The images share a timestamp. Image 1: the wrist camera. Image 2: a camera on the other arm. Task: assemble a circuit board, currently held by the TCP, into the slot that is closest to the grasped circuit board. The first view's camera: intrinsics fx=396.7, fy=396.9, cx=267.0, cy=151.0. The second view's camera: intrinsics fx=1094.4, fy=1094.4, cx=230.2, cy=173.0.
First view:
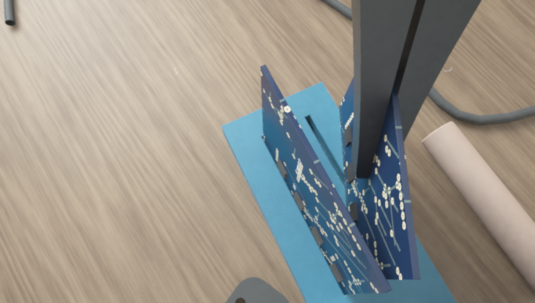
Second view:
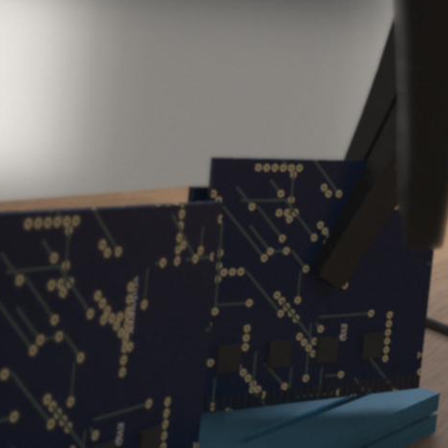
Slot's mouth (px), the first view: [348, 187]
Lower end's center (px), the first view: [346, 187]
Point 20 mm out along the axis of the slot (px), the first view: [359, 172]
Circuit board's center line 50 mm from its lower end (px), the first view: [387, 146]
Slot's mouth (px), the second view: [315, 412]
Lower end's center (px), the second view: [311, 400]
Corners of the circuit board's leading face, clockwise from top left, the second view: [194, 412], [411, 387], [415, 389], [198, 414]
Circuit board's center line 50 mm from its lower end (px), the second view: [330, 200]
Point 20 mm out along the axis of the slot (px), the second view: [324, 332]
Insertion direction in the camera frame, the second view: [-0.10, 0.99, 0.08]
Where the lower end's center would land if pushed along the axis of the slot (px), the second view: [310, 410]
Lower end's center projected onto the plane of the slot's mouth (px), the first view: [345, 189]
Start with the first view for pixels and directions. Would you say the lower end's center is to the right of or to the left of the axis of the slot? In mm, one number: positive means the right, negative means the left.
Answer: -1.2
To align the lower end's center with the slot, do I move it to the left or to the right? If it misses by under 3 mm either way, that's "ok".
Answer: ok
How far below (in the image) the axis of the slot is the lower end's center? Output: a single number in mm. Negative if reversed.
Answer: 0.8
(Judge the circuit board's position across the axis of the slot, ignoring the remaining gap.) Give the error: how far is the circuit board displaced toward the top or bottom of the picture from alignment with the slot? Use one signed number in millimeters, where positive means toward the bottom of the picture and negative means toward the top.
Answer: +0.8 mm
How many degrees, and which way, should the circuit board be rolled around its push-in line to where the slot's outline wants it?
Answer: 25° counterclockwise.
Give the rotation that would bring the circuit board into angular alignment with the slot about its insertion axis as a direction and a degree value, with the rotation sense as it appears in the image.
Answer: anticlockwise 25 deg
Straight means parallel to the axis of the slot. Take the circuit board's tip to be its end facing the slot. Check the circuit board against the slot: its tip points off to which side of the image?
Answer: Left
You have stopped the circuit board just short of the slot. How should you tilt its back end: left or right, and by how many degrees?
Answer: Left, 2°
